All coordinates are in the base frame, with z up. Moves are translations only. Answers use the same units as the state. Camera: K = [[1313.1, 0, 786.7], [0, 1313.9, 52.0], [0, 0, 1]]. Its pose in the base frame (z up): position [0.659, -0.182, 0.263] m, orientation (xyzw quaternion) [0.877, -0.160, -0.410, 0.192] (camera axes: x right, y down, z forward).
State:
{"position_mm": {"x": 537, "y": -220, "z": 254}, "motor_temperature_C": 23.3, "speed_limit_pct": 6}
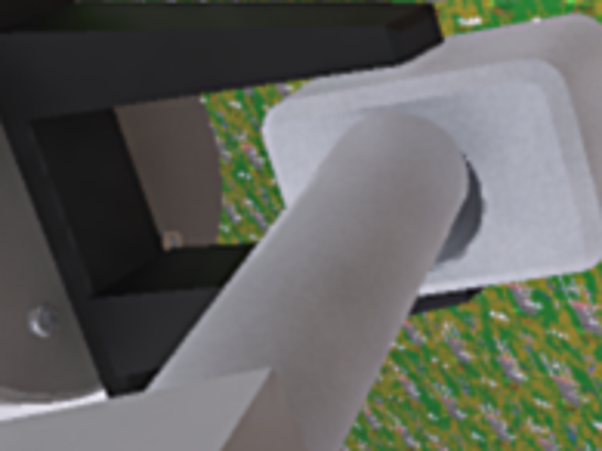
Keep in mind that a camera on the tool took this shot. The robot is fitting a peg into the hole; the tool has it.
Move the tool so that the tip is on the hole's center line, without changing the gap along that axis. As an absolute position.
{"x": 535, "y": -225, "z": 256}
